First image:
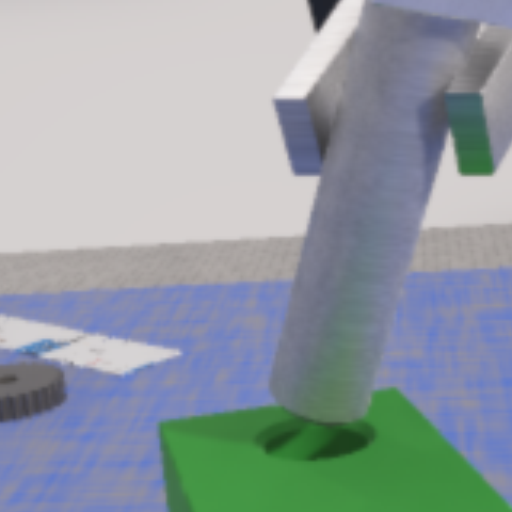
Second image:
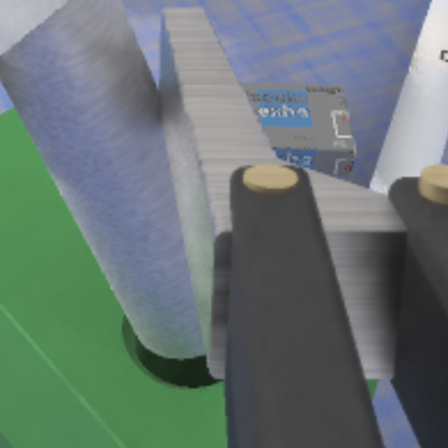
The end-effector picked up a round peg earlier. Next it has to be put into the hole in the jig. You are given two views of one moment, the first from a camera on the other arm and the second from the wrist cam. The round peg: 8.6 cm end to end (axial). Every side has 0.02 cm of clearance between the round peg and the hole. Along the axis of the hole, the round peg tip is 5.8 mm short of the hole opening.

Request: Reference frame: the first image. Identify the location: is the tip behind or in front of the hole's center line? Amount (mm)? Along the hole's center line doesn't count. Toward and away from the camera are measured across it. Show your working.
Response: The first image: tip at (315, 404), hole at (315, 437)
The second image: tip at (191, 314), hole at (189, 330)
Let g be the gap along the axis, d the offset away from the first image's camera, and s the offset to the right in the first image
s ≈ 0.6 mm
In the first image it looks 5.8 mm out along the axis: 0.93 g + 0.36 d = 5.8
In the second image it looks 2.4 mm out along the axis: 0.57 g - 0.66 d - 0.48 s = 2.4
Solving: g = 5.9 mm, d = 1.0 mm
So: behind, 1.0 mm
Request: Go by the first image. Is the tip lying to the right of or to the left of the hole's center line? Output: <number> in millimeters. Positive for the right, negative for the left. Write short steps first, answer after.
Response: Tip at (315, 404), hole at (315, 437)
Gap along the axis ≈ 5.8 mm
Pushed straight in, it lands at (318, 434)
Its miss has a component of 3.2 px to the right
Scale that way ≈ 5.53 px/mm
Offset = 3.2 / 5.53 = 0.6 mm
So: 0.6
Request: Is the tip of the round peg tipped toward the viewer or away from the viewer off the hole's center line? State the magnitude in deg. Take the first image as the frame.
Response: away, 10°
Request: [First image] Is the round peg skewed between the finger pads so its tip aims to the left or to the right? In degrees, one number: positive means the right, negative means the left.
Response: -20
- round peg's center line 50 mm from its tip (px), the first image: (386, 143)
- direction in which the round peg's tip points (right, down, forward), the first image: [-0.21, 0.86, 0.47]
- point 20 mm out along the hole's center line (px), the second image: (197, 253)
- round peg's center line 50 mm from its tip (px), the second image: (87, 97)
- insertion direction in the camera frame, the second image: [0.00, 0.78, 0.63]
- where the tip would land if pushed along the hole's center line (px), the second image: (189, 336)
